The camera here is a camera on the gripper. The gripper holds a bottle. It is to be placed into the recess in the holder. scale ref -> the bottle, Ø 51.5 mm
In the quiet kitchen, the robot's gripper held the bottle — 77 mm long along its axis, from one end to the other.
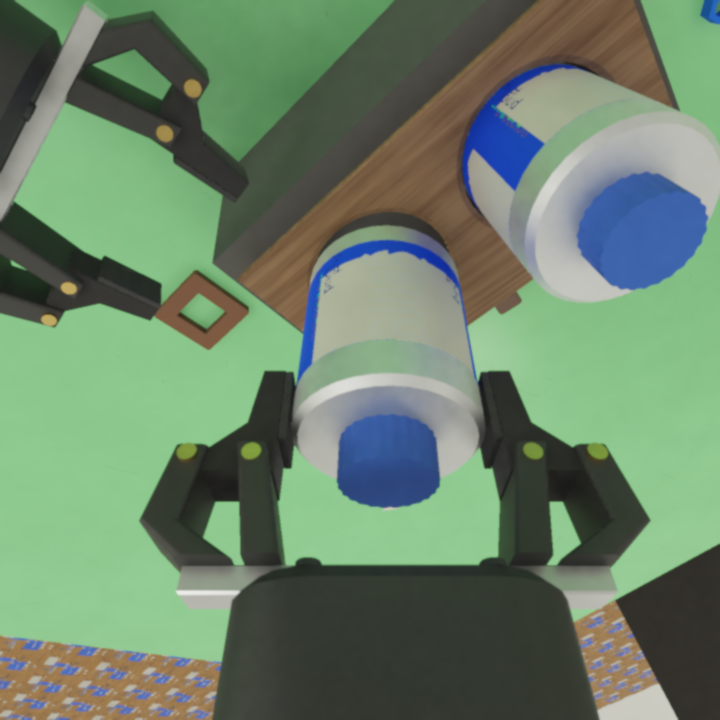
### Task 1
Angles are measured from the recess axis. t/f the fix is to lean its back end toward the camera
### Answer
true

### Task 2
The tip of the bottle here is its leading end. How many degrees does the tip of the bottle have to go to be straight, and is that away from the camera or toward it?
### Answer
4°, away from the camera

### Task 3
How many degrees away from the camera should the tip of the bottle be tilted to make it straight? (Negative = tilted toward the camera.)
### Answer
4°

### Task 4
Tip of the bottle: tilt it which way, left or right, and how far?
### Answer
11° to the left

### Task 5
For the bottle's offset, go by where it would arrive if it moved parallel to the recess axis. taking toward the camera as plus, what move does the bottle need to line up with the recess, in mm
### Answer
-6.1 mm

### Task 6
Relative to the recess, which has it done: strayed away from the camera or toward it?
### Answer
toward
